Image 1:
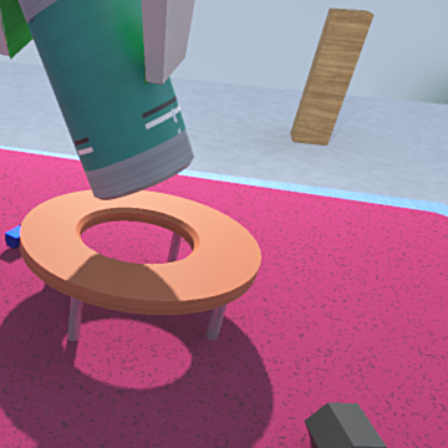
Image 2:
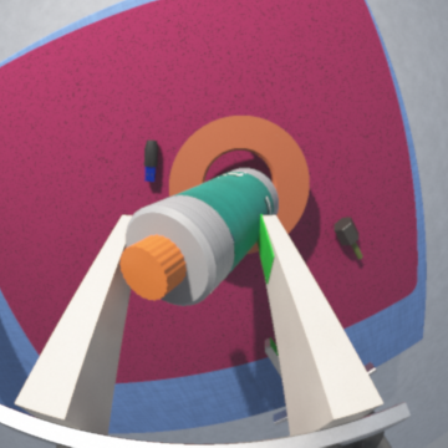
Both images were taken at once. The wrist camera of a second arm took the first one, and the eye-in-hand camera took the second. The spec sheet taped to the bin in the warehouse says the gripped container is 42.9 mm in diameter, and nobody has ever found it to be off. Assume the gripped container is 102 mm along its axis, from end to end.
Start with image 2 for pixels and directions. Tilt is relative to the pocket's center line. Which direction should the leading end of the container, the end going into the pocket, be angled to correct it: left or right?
left
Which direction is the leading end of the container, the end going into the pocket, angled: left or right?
right
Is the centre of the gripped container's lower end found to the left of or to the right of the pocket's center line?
right
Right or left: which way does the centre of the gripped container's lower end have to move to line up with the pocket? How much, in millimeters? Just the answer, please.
left, 1 mm
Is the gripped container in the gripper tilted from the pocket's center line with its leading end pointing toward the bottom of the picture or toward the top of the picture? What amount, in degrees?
up, 3°
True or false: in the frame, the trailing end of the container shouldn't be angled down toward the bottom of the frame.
True
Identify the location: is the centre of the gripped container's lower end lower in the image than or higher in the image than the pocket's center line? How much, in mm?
lower, 5 mm
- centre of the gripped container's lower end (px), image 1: (144, 180)
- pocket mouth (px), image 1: (137, 233)
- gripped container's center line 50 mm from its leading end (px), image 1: (101, 57)
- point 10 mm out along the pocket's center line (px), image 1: (140, 212)
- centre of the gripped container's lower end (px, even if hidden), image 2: (247, 200)
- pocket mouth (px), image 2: (240, 185)
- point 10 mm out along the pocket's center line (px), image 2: (242, 188)
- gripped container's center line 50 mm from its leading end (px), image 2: (211, 227)
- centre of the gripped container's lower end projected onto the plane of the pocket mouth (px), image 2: (241, 192)
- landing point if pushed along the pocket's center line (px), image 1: (134, 237)
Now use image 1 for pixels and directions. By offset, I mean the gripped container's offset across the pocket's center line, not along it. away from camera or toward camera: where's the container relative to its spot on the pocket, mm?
toward camera, 5 mm
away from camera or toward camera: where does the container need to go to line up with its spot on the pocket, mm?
away from camera, 5 mm
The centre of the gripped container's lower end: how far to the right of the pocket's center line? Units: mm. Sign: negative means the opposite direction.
-1
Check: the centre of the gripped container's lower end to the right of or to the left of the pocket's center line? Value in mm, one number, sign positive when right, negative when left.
-1
